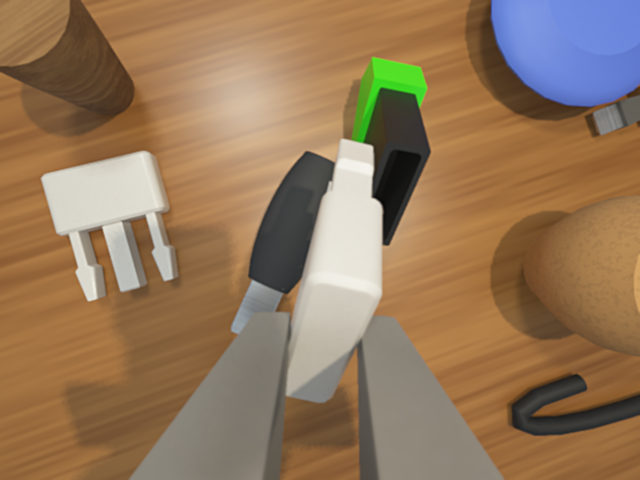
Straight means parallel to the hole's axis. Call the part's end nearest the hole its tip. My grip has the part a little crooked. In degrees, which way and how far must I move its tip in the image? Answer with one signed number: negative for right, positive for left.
4°
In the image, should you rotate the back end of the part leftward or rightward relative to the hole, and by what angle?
Rightward, 4°
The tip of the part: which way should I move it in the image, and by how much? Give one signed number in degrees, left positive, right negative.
4°
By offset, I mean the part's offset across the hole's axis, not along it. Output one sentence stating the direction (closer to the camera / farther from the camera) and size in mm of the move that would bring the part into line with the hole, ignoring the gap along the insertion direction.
Move it 13.0 mm farther from the camera.
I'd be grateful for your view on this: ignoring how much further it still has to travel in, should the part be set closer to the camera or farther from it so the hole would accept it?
farther
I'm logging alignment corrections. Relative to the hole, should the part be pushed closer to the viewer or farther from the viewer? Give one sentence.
It should be pushed farther from the viewer.
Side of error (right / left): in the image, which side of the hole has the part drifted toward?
Left
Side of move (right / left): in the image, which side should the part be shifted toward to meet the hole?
Right
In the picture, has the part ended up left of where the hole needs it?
Yes
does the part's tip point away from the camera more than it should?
yes
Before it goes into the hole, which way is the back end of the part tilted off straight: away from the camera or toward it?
The back end is tilted 3° toward the camera.
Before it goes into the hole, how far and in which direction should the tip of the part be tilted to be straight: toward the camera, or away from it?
3° toward the camera
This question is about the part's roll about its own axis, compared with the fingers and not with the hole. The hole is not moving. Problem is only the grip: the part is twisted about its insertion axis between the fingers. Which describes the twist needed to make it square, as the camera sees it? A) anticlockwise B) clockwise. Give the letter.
A
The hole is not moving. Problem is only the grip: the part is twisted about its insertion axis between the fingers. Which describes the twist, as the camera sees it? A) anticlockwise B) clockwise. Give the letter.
B
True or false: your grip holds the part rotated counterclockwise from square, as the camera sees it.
False
